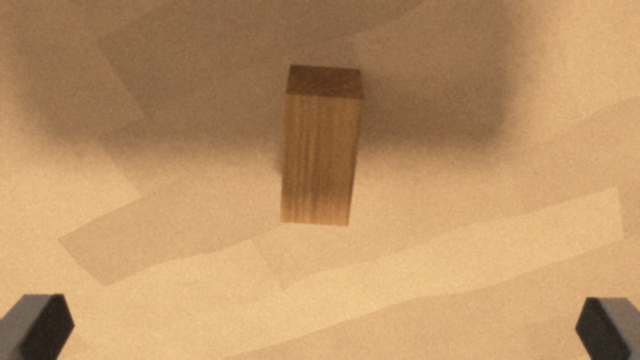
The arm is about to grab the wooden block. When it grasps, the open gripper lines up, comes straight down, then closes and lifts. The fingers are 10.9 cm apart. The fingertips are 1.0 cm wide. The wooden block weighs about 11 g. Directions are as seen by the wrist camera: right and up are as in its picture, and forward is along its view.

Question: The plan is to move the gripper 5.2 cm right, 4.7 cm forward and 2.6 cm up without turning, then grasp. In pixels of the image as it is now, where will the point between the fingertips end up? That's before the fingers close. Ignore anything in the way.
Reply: (490, 184)

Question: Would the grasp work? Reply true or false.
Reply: false

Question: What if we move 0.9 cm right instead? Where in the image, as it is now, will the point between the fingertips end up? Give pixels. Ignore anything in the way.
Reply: (366, 310)
